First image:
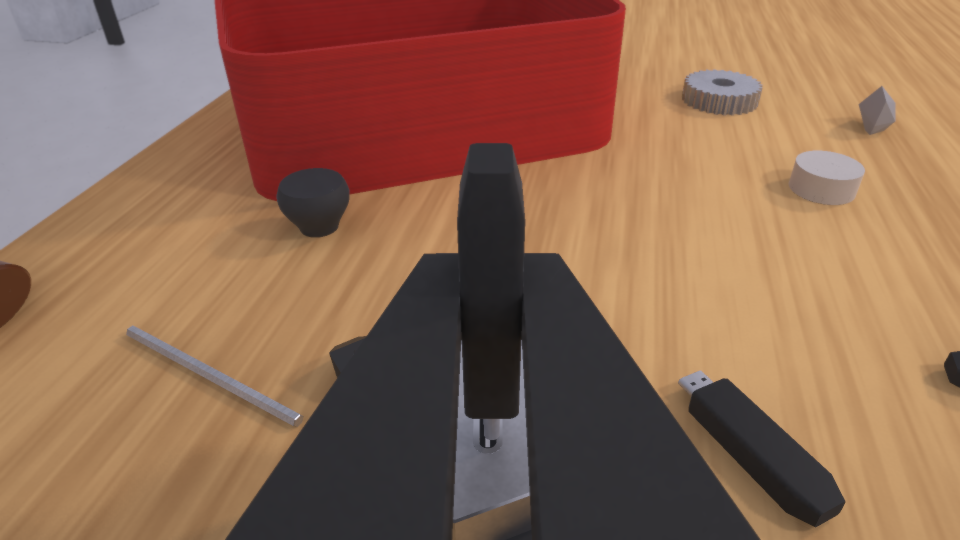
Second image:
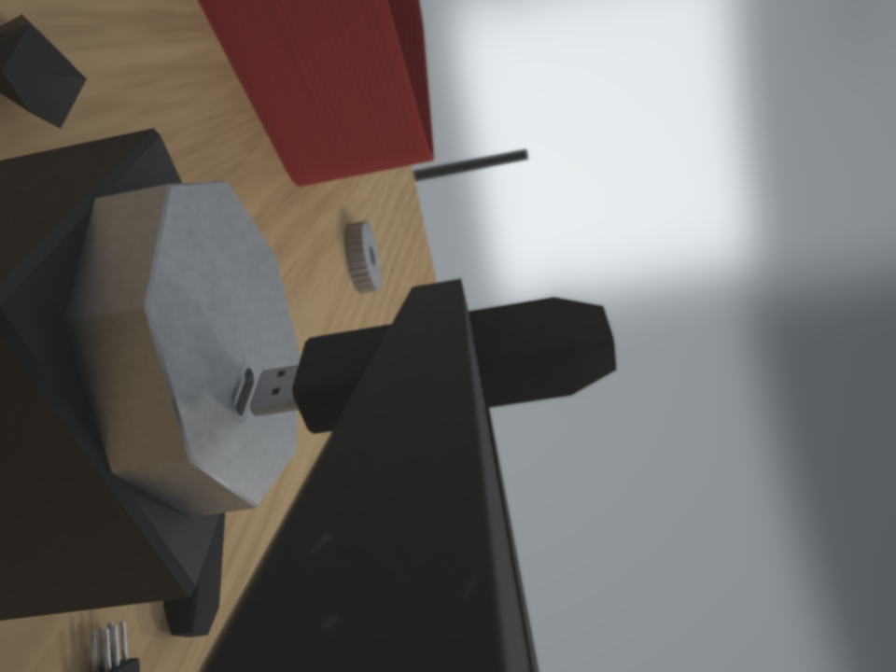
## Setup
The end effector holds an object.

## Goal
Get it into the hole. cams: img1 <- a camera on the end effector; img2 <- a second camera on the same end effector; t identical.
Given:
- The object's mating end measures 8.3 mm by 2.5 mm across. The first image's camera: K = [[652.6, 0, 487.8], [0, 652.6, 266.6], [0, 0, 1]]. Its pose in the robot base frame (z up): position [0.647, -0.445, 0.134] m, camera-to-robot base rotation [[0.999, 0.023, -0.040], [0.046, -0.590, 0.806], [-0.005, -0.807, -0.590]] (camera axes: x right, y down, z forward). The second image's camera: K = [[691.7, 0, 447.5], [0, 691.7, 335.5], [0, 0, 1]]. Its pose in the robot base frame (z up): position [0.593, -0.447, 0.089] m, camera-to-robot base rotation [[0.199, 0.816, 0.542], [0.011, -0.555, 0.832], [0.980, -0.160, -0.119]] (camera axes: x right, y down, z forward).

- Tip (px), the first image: (491, 420)
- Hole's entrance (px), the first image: (487, 427)
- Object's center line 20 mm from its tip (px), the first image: (491, 327)
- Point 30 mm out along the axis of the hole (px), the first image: (486, 281)
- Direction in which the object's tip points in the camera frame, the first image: [0.01, 0.81, 0.59]
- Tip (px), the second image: (258, 393)
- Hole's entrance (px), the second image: (244, 391)
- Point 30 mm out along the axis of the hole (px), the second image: (463, 356)
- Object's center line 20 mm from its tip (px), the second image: (402, 370)
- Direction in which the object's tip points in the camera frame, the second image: [-0.98, 0.16, 0.12]
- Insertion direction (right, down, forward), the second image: [-0.98, 0.16, 0.12]
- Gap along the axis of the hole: 2 mm
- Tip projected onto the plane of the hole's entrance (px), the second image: (246, 395)
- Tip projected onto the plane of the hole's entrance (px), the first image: (491, 427)
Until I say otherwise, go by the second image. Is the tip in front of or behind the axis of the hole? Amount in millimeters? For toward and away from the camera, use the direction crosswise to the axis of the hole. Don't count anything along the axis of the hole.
0 mm
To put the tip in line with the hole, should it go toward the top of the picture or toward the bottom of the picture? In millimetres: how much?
Up, 1 mm
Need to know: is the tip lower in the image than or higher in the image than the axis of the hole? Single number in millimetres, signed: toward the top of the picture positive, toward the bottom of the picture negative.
-1
